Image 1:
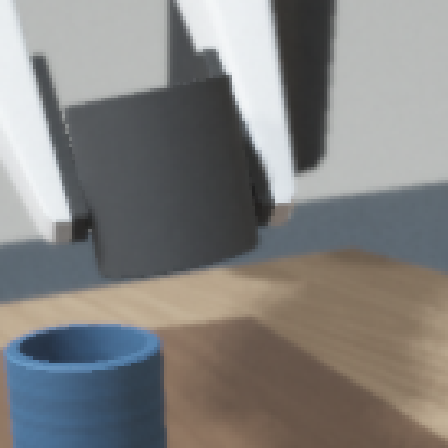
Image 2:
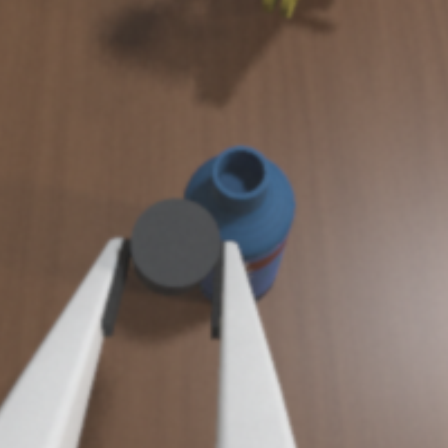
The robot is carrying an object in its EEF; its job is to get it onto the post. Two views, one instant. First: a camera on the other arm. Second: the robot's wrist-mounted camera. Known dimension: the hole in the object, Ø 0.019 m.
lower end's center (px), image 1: x=180, y=259
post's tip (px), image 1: x=83, y=343
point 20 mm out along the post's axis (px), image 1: x=70, y=164
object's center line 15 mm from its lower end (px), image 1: x=158, y=147
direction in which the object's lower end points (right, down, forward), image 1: [0.18, 0.92, 0.34]
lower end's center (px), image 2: x=171, y=255
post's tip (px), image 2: x=241, y=171
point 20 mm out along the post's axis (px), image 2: x=242, y=142
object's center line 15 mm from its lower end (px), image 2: x=174, y=246
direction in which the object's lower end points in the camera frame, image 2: [-0.15, 0.29, 0.95]
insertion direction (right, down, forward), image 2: [-0.02, 0.41, 0.91]
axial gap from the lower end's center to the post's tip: 2 mm
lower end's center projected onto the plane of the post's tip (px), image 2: x=172, y=258
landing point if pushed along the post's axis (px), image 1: x=180, y=274

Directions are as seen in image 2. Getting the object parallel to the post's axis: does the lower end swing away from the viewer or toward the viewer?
toward

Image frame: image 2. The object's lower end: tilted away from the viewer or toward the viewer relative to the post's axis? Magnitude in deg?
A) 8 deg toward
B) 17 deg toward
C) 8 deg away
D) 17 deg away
C

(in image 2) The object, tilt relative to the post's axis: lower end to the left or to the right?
left

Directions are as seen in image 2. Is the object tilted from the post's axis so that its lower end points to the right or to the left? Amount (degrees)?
7 deg left

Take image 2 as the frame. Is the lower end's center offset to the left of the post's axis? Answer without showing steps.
yes

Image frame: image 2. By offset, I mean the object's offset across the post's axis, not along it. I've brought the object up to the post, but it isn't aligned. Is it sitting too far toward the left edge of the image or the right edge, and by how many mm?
The left edge, 22 mm

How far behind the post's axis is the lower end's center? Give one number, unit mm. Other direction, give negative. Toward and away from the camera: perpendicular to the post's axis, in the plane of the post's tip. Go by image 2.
-26

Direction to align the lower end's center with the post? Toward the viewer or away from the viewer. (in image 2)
away
